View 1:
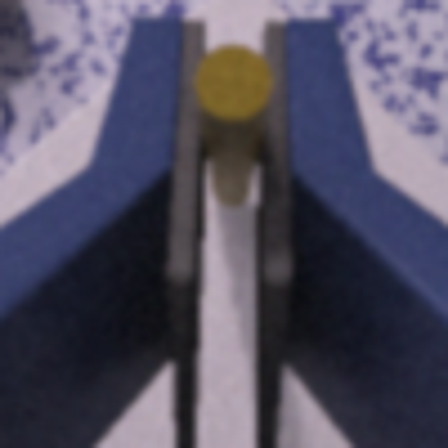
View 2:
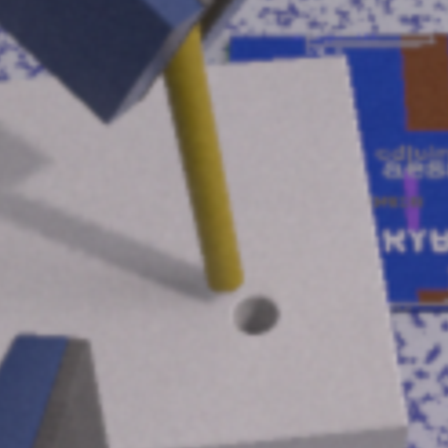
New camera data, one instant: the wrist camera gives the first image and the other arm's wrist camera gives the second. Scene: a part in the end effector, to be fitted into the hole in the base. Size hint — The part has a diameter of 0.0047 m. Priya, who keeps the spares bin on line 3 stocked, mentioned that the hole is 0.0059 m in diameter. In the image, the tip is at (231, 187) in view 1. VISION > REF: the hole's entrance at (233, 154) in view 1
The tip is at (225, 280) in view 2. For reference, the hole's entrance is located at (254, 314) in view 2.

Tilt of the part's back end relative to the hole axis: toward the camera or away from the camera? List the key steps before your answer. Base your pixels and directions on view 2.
If it were straight, the part would be seen about 36° from end-on
It's seen about 45° from end-on
Its back end leans 45 - 36 = 9° away from the camera, so its tip points toward the camera
=> away
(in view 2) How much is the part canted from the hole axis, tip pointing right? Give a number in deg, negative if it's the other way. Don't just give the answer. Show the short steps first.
Tip at (225, 280)
30 mm back along its center line: (186, 86)
If it were straight, that would be at (208, 115)
The difference has a component of 19.2 px left
At about 9.38 px/mm, that's 19.2 / 9.38 = 2.0 mm
Its back end leans asin(2.0 / 30) = 4° that way, so its tip points right
=> +4
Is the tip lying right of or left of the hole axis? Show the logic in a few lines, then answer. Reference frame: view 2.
Tip at (225, 280), hole at (254, 314)
Gap along the axis ≈ 2.8 mm
Pushed straight in, it lands at (227, 293)
Its miss has a component of 25.5 px left
Scale that way ≈ 7.9 px/mm
Offset = 25.5 / 7.9 = 3.2 mm
=> left
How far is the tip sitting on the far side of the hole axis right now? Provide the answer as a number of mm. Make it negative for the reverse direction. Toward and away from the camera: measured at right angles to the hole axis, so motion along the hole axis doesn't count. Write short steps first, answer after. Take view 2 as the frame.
View 2: tip at (225, 280), hole at (254, 314)
View 1: tip at (231, 187), hole at (233, 154)
Let g be the gap along the axis, d the offset away from view 2's camera, and s the offset to the right in view 2
s ≈ -3.2 mm
In view 2 it looks 4.5 mm out along the axis: 0.56 g + 0.83 d + 0.01 s = 4.5
In view 1 it looks -3.8 mm out along the axis: 0.29 g - 0.81 d + 0.51 s = -3.8
Solving: g = 2.7 mm, d = 3.6 mm
=> +3.6
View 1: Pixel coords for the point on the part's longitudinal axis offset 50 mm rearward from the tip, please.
(232, 126)
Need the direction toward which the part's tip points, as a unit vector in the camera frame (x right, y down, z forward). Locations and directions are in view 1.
[0.03, 0.20, 0.98]
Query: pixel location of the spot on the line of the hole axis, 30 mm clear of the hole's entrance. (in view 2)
(242, 156)
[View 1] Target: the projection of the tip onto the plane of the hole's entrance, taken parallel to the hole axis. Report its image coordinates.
(229, 193)
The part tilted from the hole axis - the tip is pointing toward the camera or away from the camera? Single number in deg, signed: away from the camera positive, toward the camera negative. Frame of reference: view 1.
+10
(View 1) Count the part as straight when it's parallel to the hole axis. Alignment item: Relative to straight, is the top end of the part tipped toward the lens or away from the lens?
The top end is tipped 10° toward the lens.
